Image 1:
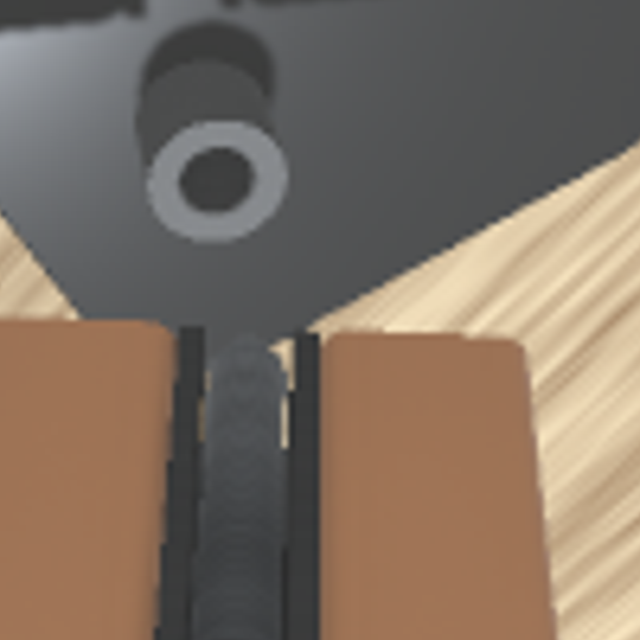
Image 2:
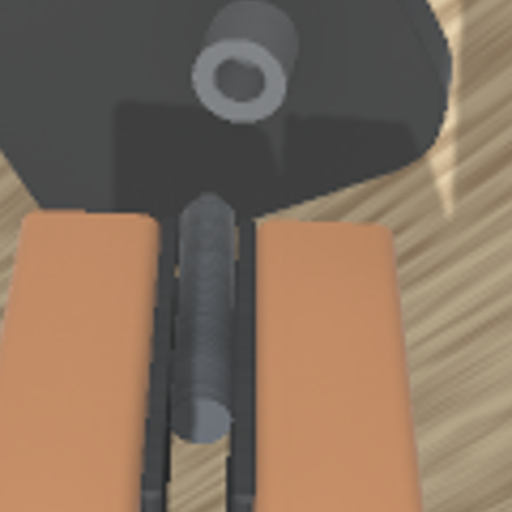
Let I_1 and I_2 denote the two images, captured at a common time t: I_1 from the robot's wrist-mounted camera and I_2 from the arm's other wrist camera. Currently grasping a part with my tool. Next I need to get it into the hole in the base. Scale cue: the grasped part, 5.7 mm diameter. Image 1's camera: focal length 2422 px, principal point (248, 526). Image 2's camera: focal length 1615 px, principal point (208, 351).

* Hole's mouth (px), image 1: (217, 182)
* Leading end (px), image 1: (248, 346)
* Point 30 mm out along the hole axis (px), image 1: (276, 403)
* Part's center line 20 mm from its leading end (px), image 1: (241, 523)
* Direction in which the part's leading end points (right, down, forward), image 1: [0.02, -0.65, 0.76]
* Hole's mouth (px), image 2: (239, 81)
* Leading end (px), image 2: (209, 200)
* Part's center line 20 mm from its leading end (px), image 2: (204, 317)
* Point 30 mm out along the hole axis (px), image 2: (187, 229)
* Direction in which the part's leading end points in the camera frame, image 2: [0.02, -0.65, 0.76]
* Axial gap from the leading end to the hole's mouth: 24 mm
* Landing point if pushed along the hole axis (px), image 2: (247, 86)
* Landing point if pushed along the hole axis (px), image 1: (204, 176)
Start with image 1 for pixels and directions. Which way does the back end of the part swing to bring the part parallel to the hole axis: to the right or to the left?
Right
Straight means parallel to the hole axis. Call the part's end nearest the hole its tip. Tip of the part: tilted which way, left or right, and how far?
10° to the right
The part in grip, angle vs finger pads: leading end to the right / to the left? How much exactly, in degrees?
0 deg
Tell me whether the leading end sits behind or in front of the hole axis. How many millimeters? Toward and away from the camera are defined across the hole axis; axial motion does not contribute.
1 mm in front
